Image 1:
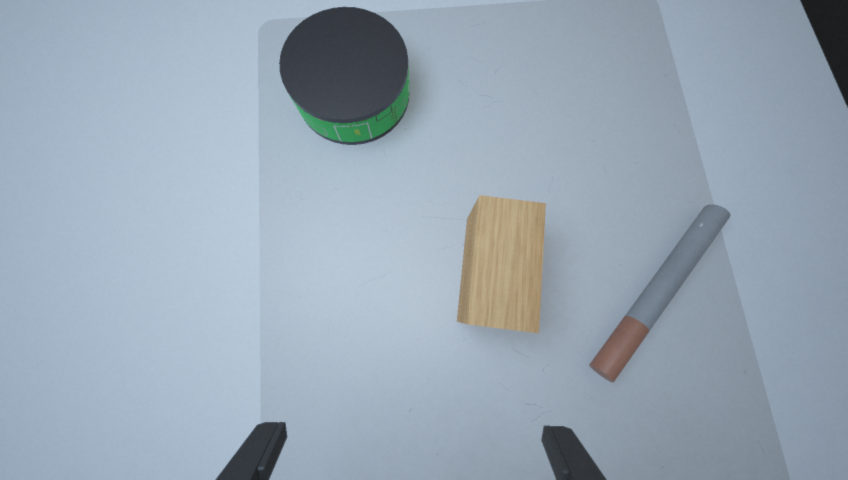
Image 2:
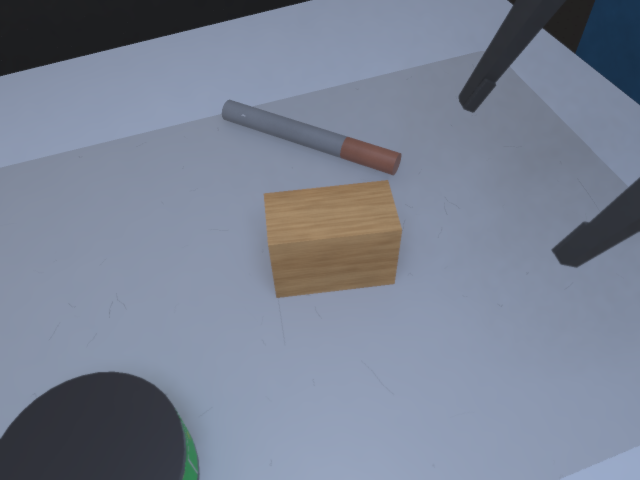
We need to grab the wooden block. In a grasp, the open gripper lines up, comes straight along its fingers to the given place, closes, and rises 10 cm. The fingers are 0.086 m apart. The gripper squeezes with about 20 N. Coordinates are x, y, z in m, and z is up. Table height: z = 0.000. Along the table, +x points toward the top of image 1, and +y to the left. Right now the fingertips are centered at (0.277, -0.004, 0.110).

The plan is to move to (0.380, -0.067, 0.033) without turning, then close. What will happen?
It's held firmly, and lifts cleanly.
